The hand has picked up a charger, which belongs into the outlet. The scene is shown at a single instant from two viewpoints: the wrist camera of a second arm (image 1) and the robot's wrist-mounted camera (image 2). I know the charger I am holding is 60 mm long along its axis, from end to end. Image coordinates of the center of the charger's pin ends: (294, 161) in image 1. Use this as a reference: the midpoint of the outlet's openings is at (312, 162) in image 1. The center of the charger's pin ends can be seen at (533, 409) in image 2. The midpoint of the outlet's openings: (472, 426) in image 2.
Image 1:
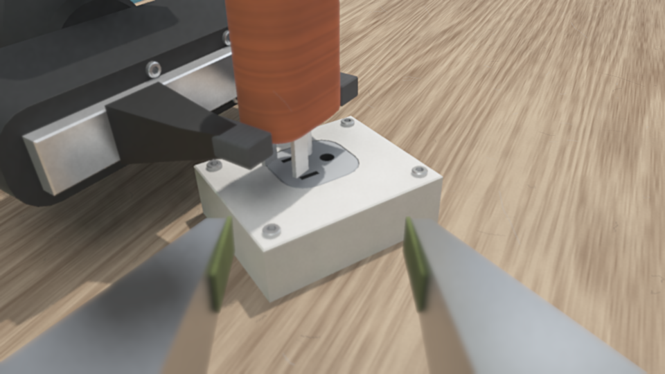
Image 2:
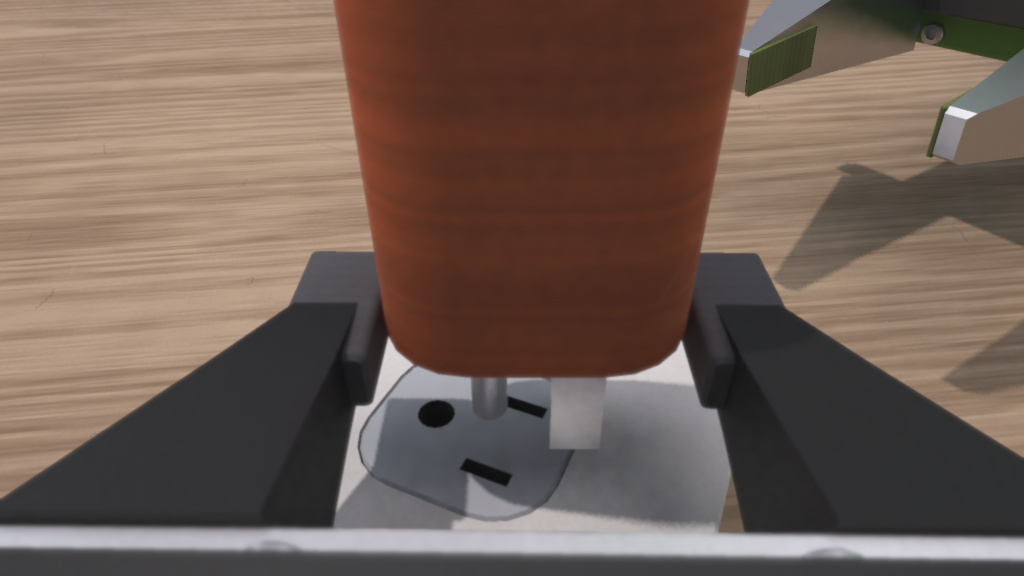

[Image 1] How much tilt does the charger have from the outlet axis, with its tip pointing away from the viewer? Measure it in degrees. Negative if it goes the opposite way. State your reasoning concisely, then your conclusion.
If it were straight, the charger would be seen about 58° from end-on
It's seen about 59° from end-on
Its tail end leans 59 - 58 = 1° away from the viewer, so its tip points toward the viewer
Final answer: -1

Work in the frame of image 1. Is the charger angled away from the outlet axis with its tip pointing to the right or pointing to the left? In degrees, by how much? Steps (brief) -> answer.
Tip at (294, 161)
50 mm back along its center line: (285, 7)
If it were straight, that would be at (283, 7)
The difference has a component of 1.3 px to the right
At about 3.62 px/mm, that's 1.3 / 3.62 = 0.4 mm
Its tail end leans asin(0.4 / 50) = 0° that way
Final answer: 0°

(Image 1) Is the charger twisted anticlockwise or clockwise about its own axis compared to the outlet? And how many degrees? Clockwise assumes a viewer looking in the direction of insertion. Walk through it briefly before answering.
Across its tip, its midline runs from (277, 155) to (312, 167)
Matched to the outlet, that would run from (284, 152) to (305, 170)
So it's rolled about 23° anticlockwise
Final answer: 23° anticlockwise

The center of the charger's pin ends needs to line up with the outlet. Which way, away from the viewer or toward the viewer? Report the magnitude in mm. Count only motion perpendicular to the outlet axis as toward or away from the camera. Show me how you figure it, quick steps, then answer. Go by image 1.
Image 1: tip at (294, 161), outlet at (312, 162)
Image 2: tip at (533, 409), outlet at (472, 426)
Let g be the gap along the axis, d the offset away from image 1's camera, and s the offset to the right in image 1
s ≈ -6.0 mm
In image 1 it looks 0.7 mm out along the axis: 0.85 g + 0.53 d + 0.01 s = 0.7
In image 2 it looks 8.3 mm across the axis (right is positive): -0.84 d - 0.54 s = 8.3
Solving: g = 4.7 mm, d = -6.0 mm
Final answer: 6.0 mm away
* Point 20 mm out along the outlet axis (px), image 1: (310, 109)
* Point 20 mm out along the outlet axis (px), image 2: (466, 318)
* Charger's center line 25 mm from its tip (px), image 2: (535, 258)
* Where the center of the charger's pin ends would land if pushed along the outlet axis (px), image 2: (532, 431)
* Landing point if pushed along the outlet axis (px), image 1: (295, 172)
